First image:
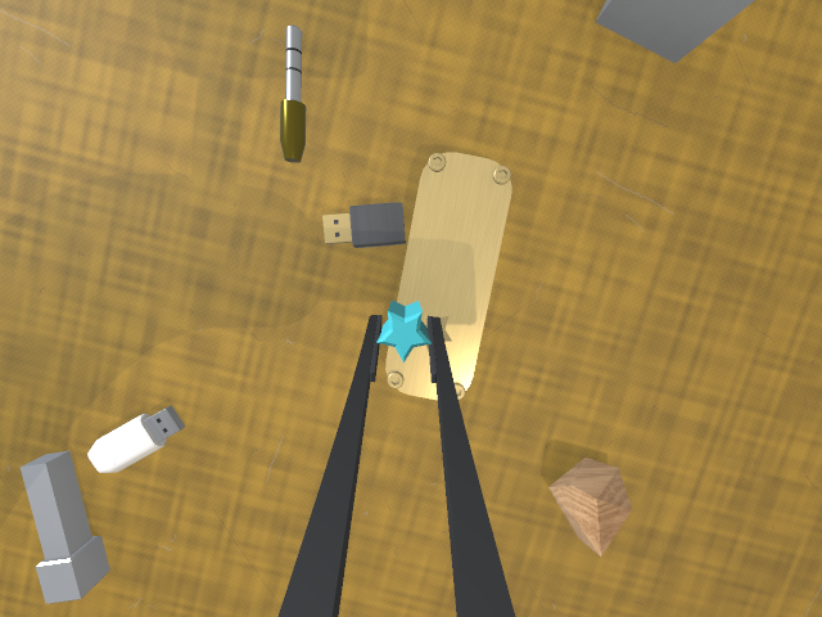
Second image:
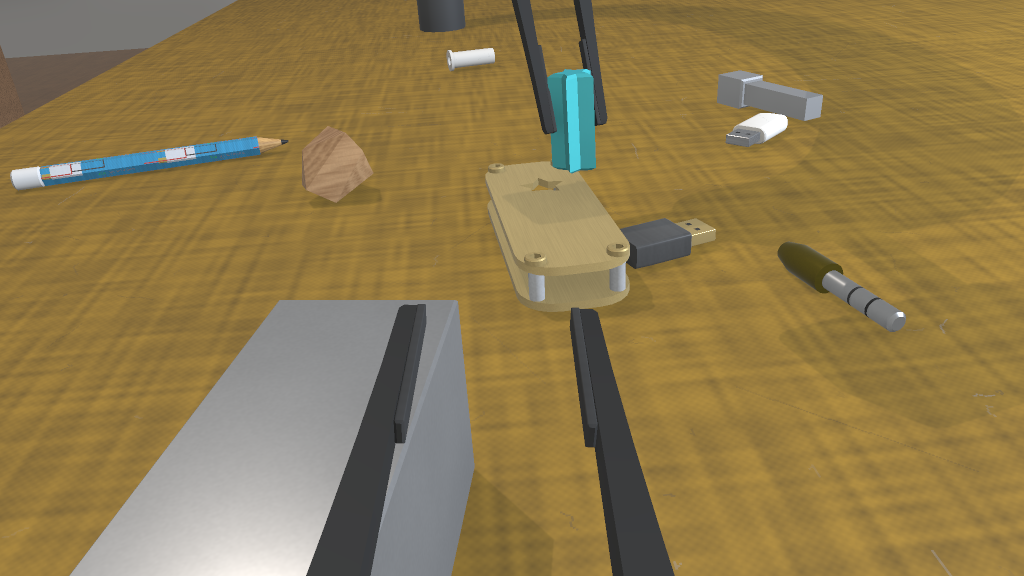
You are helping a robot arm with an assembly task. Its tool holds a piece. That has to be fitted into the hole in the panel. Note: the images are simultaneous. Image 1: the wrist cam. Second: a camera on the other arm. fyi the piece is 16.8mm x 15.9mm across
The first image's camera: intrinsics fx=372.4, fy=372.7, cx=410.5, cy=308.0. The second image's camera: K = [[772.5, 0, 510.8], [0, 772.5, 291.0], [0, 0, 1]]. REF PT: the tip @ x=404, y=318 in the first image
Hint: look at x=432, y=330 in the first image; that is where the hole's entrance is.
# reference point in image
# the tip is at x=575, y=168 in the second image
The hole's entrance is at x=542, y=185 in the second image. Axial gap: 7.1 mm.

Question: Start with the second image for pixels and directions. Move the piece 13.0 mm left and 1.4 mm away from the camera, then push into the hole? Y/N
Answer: No. Turn the piece 9 deg clockwise, as seen from its rear end. Then make that move, and push it straight in.
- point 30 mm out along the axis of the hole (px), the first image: x=437, y=344
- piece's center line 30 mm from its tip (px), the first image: x=404, y=331
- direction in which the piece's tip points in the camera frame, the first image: [-0.01, -0.12, 0.99]
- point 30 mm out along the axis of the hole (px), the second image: x=539, y=108
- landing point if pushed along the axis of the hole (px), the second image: x=576, y=185
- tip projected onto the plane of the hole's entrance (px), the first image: x=405, y=315
